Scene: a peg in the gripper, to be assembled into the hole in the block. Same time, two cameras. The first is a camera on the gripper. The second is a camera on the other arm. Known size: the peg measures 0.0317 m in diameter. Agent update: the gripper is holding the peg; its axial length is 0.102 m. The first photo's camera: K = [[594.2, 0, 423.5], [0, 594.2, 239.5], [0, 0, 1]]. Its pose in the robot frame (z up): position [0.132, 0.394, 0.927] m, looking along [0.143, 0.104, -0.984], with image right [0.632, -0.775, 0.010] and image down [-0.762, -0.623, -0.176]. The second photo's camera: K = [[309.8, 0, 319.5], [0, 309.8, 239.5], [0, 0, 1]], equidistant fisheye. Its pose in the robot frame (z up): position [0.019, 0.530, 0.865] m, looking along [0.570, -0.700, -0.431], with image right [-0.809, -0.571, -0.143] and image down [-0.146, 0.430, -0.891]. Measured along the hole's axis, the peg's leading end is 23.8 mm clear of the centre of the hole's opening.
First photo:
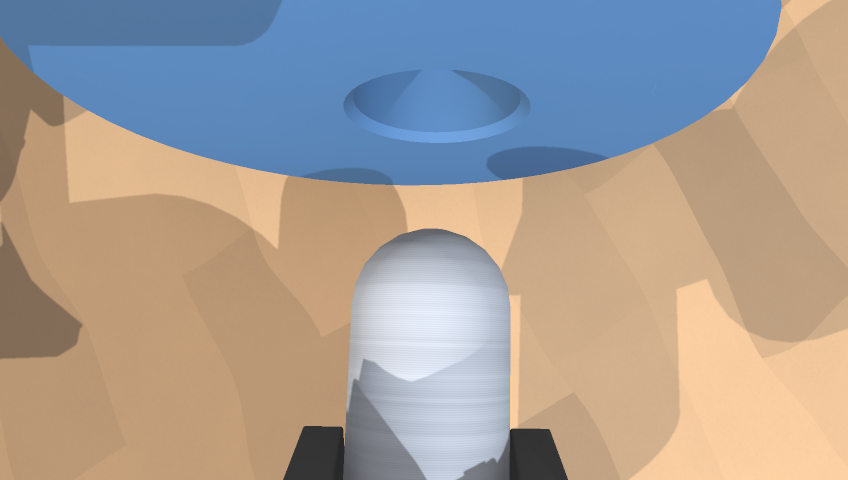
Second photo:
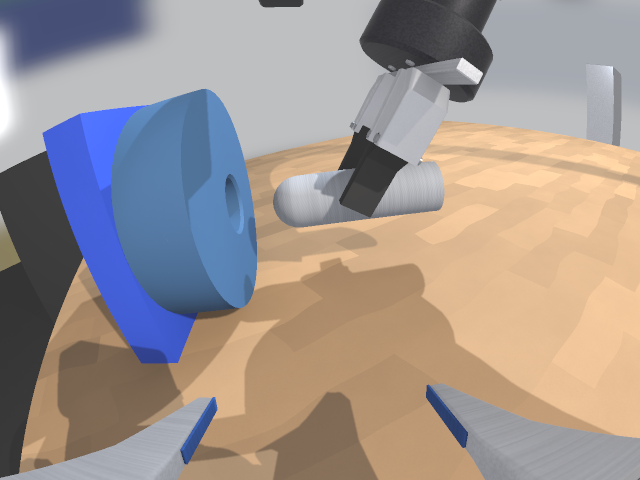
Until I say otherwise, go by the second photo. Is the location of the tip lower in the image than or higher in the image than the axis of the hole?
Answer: Lower
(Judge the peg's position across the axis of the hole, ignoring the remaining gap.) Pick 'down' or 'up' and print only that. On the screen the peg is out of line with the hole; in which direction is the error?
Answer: down
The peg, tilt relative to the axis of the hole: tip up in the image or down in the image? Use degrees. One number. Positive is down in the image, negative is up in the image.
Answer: -1
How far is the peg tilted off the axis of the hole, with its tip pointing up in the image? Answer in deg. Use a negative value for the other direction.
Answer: 1
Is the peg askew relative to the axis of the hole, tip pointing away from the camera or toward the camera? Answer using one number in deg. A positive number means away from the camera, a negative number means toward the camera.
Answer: 1
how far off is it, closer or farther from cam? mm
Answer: farther, 1.1 mm
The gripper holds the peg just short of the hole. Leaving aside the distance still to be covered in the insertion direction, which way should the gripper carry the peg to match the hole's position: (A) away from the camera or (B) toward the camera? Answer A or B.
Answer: B
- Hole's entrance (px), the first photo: (436,111)
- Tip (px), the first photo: (432,231)
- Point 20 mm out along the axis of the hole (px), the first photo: (435,207)
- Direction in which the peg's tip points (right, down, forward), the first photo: [0.03, -0.99, 0.16]
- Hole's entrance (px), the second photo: (235,204)
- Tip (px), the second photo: (274,205)
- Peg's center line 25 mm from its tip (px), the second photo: (314,199)
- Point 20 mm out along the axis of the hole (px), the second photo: (266,198)
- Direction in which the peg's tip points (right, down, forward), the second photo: [-0.99, 0.13, 0.02]
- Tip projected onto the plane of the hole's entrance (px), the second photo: (236,211)
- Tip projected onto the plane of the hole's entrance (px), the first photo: (434,120)
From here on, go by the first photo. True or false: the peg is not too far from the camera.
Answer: False
